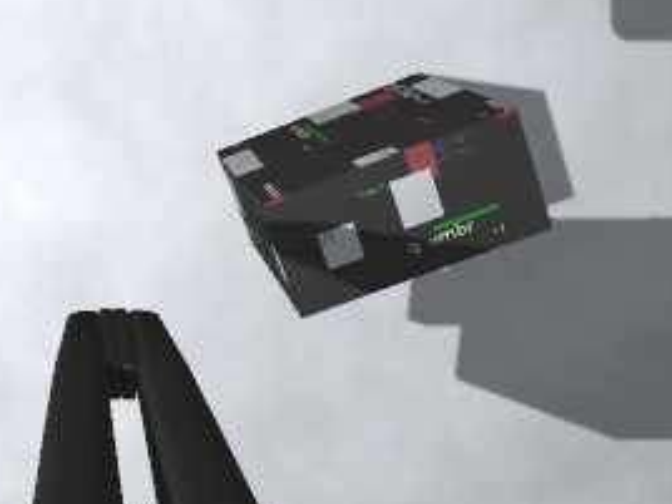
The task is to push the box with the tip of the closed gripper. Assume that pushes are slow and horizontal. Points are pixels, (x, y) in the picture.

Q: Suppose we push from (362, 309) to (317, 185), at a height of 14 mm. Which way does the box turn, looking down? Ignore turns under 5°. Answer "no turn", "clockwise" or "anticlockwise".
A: clockwise

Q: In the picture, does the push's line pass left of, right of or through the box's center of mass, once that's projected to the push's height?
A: Left of it

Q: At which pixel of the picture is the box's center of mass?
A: (364, 185)

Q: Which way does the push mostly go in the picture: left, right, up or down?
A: up
